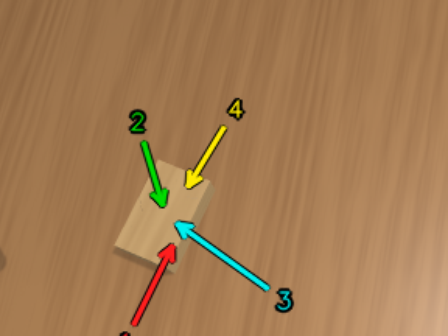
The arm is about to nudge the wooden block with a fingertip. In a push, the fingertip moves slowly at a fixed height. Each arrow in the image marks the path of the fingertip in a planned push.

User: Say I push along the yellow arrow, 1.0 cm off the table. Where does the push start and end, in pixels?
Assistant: From [223, 127] to [188, 185]

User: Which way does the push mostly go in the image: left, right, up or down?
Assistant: down

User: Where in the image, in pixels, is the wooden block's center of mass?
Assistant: [166, 216]

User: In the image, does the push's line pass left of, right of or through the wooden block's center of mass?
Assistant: Through it

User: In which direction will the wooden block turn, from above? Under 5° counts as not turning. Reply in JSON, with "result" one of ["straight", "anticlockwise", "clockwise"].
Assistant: {"result": "straight"}
